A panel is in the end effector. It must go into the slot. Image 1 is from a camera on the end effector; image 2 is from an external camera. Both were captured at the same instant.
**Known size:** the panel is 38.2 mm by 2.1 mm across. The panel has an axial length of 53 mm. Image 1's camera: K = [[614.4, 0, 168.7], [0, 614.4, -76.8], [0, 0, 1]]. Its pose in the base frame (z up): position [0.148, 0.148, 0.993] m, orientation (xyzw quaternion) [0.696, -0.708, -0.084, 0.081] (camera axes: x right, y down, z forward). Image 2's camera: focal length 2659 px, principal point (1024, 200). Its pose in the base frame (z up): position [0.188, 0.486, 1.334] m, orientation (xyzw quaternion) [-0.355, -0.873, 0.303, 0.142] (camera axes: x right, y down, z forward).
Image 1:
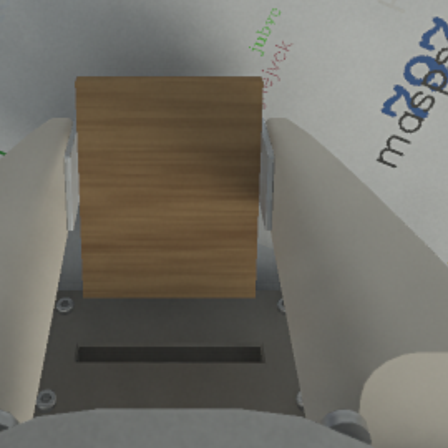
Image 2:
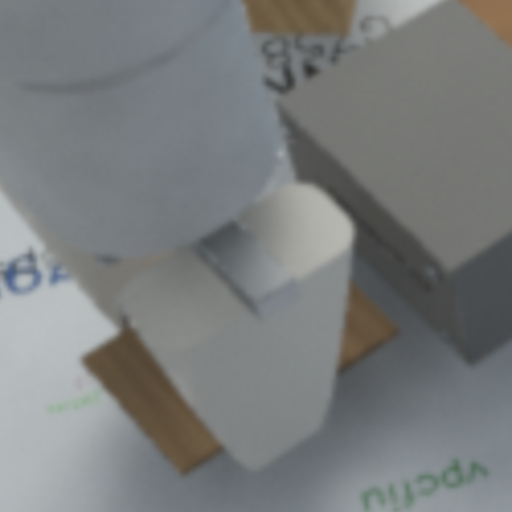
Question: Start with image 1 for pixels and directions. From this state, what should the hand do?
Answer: Move the panel 6.6 mm towards the camera. Then push it straight in.
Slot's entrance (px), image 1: (169, 352)
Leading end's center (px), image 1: (169, 294)
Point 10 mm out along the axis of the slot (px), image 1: (169, 314)
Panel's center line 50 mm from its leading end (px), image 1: (169, 91)
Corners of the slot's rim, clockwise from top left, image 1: (78, 344), (260, 344), (263, 360), (76, 360)
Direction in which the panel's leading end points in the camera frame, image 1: [0.00, 0.97, 0.23]
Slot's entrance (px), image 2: (374, 237)
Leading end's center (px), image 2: (346, 277)
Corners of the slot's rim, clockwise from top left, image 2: (319, 178), (429, 286), (432, 297), (322, 189)
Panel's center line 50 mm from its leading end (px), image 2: (142, 408)
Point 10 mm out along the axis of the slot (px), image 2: (335, 262)
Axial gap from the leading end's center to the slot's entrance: 8.6 mm
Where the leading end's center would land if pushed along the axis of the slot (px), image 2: (380, 256)
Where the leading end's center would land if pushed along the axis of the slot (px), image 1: (169, 326)

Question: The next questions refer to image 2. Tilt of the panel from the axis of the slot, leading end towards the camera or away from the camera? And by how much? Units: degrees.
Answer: 0°
